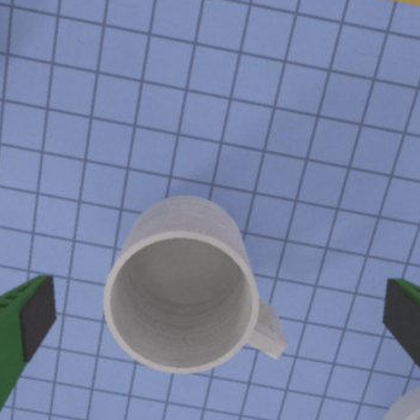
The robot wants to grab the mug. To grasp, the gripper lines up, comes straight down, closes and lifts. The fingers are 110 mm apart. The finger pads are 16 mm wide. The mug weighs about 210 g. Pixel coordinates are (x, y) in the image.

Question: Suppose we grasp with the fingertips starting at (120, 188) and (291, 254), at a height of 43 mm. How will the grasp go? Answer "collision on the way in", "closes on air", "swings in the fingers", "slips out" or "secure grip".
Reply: slips out
